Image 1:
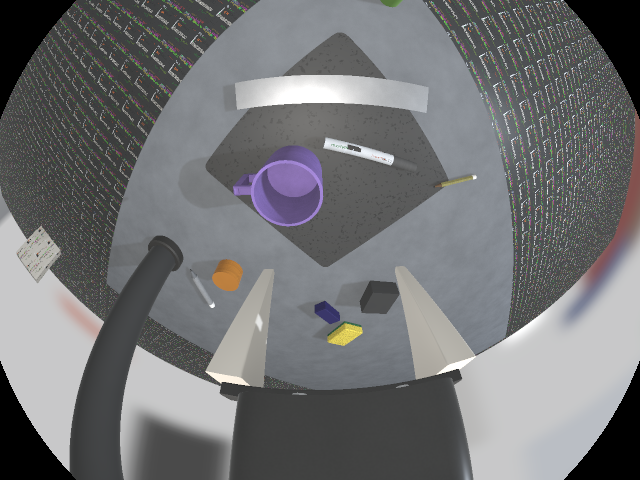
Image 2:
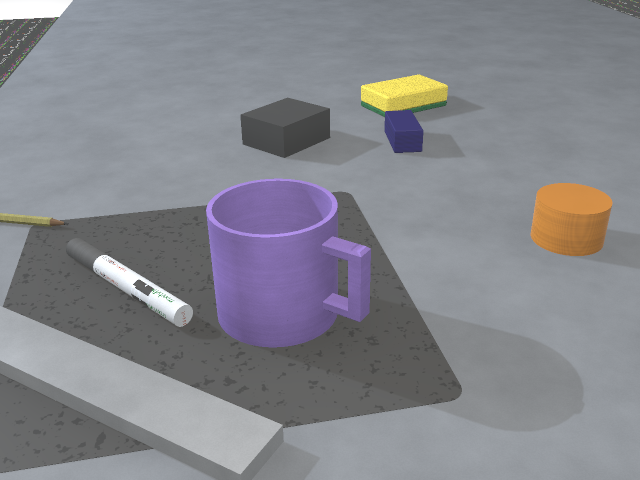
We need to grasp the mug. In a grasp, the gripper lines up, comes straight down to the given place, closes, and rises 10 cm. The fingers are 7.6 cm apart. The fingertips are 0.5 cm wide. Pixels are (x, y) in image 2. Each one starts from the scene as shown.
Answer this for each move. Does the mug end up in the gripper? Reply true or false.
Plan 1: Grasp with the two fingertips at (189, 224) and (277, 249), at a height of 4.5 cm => true
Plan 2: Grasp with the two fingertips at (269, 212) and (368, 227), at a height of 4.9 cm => false
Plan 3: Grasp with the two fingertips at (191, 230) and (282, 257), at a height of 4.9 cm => true
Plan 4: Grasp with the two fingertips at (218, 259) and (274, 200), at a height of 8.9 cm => false
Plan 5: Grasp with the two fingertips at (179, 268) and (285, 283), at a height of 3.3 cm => true
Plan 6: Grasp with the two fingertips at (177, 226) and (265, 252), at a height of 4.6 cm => true
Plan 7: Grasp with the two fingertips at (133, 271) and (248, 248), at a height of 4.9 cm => true
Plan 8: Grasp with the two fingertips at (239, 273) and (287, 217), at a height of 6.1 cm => true
